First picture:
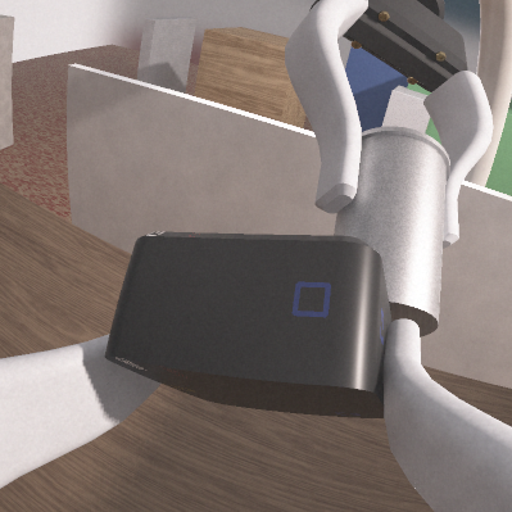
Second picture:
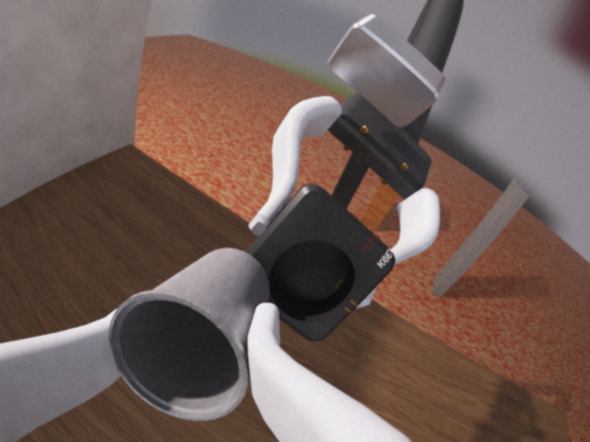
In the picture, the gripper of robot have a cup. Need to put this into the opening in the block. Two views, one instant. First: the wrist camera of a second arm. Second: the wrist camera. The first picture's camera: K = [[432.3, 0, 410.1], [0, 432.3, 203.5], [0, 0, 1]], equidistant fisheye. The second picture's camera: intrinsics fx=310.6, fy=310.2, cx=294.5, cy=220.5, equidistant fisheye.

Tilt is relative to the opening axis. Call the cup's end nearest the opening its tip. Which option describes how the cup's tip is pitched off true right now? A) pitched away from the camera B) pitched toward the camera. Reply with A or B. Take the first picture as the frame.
B
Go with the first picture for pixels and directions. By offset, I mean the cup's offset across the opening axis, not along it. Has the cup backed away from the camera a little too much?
Yes
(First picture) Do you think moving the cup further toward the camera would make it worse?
No
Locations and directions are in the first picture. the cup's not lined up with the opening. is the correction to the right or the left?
to the left
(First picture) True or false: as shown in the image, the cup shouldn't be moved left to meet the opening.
False
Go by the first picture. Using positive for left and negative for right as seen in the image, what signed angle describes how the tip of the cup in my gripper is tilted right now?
3°
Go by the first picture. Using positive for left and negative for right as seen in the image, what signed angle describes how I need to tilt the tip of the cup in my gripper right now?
-3°
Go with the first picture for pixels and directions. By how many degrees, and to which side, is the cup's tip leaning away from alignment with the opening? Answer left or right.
3 degrees, left
